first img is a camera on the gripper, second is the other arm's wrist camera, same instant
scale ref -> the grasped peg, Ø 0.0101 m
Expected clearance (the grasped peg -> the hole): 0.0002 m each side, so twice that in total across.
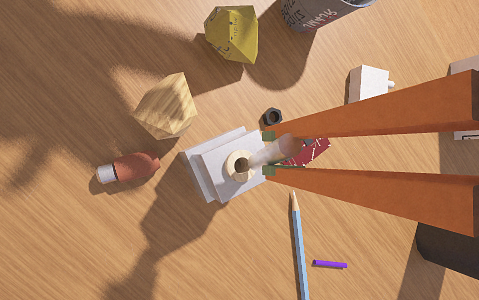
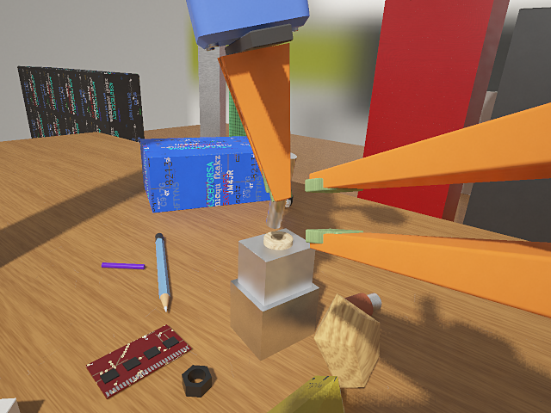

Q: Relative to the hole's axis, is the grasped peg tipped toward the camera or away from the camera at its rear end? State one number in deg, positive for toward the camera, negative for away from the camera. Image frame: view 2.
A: 8.4
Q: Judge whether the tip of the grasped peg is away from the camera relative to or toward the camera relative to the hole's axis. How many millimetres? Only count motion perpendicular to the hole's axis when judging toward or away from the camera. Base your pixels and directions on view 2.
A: 3 mm toward
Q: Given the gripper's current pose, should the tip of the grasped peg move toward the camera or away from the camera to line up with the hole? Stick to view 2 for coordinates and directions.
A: away
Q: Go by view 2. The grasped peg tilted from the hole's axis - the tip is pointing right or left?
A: left
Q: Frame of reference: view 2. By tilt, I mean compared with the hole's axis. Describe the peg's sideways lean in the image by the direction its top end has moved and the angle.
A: Right, 8.4°
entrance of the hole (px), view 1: [242, 165]
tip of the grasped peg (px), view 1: [256, 162]
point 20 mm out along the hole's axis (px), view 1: [254, 167]
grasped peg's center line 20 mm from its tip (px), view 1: [266, 156]
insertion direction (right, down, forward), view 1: [-0.33, 0.01, 0.95]
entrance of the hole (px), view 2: [278, 237]
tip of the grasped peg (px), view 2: [273, 224]
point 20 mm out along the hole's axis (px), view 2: [280, 209]
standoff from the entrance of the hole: 11 mm
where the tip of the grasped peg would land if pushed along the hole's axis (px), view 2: [272, 239]
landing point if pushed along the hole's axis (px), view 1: [249, 161]
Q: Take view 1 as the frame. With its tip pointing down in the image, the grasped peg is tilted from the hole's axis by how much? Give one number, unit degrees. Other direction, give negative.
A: 9.3
